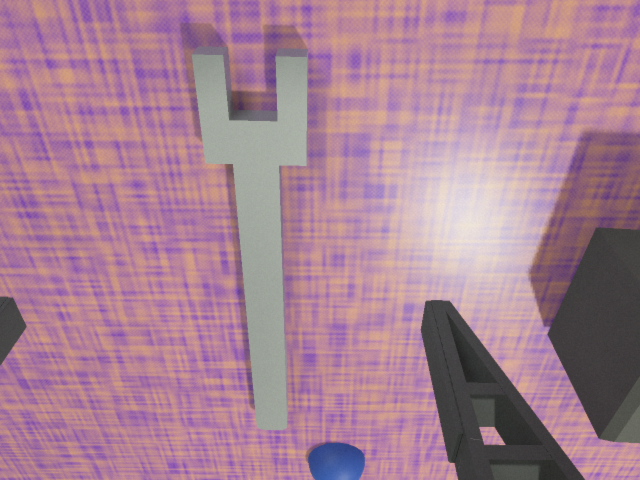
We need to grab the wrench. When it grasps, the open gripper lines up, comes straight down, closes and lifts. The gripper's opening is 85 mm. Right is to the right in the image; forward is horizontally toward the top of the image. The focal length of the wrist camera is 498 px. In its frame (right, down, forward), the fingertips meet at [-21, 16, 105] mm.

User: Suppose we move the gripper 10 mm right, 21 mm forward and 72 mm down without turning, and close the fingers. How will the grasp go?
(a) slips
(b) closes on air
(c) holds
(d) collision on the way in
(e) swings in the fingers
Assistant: b

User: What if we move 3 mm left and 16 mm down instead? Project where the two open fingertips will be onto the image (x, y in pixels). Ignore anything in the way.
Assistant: [39, 265] and [397, 268]

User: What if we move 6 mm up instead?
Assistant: [5, 333] and [427, 337]

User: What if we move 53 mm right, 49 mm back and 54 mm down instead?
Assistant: [292, 307] and [532, 309]
